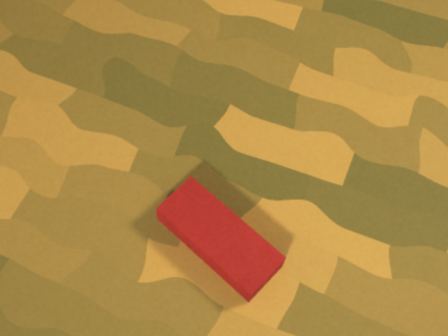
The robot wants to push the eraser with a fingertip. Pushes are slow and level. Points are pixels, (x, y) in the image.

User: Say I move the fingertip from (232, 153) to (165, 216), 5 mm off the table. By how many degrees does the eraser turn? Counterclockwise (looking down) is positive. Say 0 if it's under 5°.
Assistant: 38
